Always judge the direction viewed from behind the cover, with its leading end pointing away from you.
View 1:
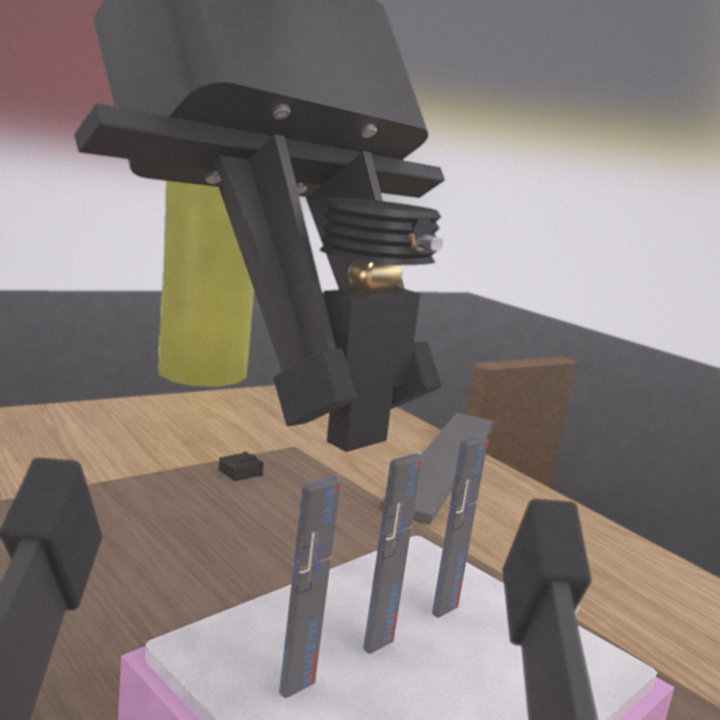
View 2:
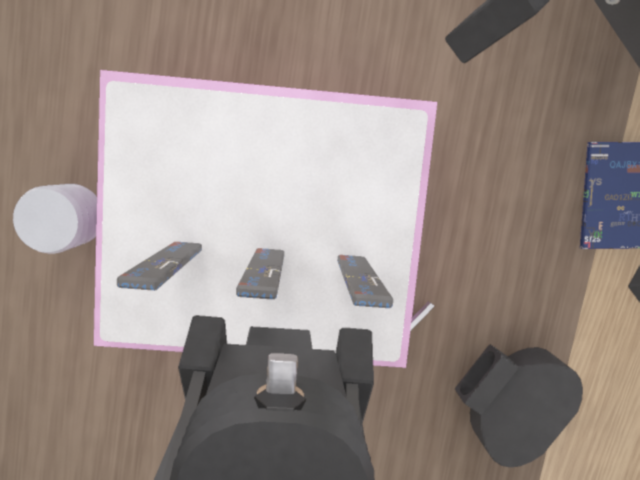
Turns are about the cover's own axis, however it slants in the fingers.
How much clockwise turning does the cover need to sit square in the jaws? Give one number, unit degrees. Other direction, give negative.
0
